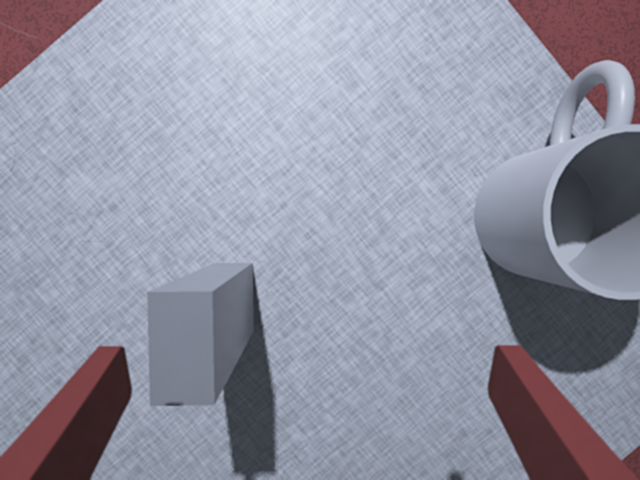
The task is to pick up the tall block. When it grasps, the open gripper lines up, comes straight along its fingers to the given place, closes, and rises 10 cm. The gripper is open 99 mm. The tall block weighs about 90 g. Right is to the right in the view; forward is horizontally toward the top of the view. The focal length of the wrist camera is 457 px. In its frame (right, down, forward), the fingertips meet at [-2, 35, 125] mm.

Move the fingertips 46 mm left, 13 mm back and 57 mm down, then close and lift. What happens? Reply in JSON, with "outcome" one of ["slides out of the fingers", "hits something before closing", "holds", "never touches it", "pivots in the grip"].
{"outcome": "holds"}

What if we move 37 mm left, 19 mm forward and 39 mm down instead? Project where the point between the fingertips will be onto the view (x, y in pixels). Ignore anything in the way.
[208, 281]

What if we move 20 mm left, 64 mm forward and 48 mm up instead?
[189, 74]

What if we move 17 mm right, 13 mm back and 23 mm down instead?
[363, 385]

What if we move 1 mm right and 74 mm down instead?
[313, 313]

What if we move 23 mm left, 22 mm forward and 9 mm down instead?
[232, 283]

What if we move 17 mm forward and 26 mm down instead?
[311, 291]
